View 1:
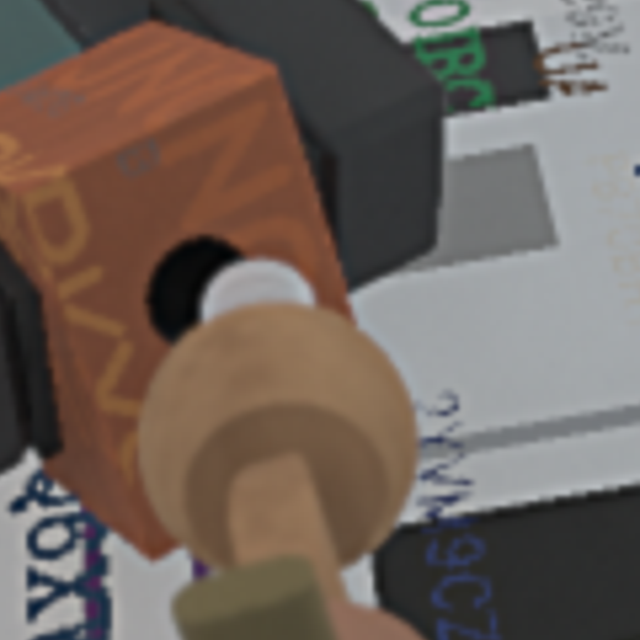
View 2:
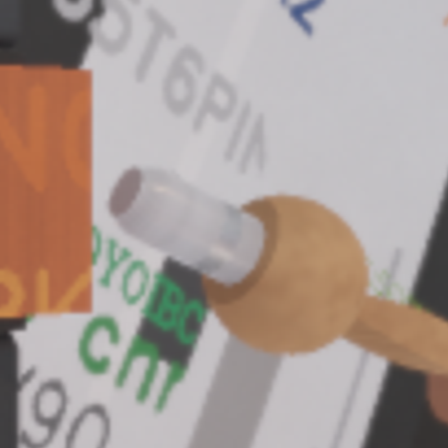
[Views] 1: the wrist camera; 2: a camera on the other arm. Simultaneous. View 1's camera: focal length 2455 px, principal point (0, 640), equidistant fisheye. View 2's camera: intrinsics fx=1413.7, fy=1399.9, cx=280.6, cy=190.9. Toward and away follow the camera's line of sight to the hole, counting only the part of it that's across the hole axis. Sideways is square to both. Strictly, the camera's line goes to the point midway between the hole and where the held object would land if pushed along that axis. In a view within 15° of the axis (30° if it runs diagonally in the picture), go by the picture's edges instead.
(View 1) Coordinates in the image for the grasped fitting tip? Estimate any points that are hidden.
(256, 298)

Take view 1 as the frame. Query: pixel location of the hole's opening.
(199, 293)

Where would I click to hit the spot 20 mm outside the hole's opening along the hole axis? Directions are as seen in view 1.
(329, 368)

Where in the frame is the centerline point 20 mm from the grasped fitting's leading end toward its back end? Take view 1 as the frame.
(276, 426)

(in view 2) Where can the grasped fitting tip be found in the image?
(125, 191)

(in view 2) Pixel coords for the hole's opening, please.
(28, 196)

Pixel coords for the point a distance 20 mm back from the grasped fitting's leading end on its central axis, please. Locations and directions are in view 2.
(270, 266)

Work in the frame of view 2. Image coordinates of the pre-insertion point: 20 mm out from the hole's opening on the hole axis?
(198, 195)

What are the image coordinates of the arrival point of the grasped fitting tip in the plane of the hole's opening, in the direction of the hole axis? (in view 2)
(38, 191)

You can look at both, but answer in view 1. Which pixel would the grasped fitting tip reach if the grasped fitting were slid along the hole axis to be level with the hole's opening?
(196, 265)

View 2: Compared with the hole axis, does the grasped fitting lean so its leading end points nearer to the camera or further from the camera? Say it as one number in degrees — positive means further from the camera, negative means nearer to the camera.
0

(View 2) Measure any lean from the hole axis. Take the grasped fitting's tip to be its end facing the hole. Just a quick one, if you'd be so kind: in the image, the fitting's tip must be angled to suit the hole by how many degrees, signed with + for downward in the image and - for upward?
+25°

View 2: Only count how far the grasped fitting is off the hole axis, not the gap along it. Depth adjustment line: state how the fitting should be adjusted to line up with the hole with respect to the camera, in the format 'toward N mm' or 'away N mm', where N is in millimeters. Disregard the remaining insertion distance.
away 2.2 mm

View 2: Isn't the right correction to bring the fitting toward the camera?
No
